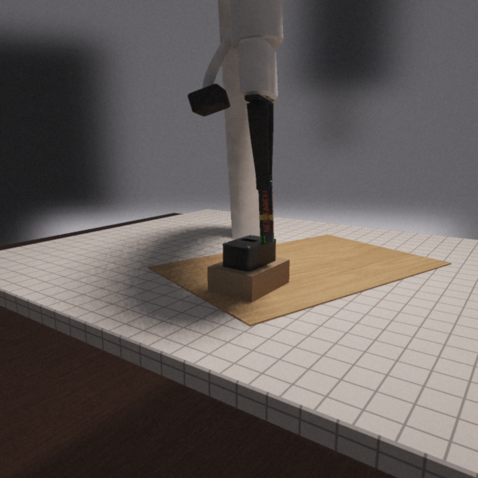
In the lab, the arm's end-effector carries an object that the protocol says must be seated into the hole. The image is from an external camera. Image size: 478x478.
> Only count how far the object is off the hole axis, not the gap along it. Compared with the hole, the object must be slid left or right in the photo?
Left
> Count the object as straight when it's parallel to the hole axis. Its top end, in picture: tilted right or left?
left
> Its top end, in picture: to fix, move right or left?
right
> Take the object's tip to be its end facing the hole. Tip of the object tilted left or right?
Right
